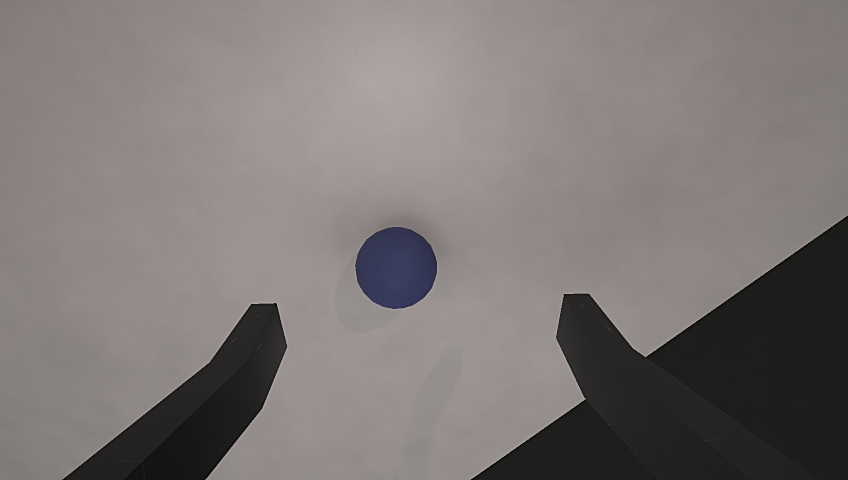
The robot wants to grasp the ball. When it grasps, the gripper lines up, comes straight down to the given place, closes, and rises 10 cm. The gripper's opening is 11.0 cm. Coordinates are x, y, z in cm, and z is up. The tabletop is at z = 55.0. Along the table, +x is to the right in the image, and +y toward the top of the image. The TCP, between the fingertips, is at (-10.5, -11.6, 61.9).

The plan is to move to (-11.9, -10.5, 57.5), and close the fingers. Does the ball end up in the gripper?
Yes.

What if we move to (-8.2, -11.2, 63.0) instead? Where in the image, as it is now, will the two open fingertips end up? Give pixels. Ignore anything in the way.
(332, 336) and (631, 327)

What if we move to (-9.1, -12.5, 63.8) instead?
(309, 379) and (610, 369)
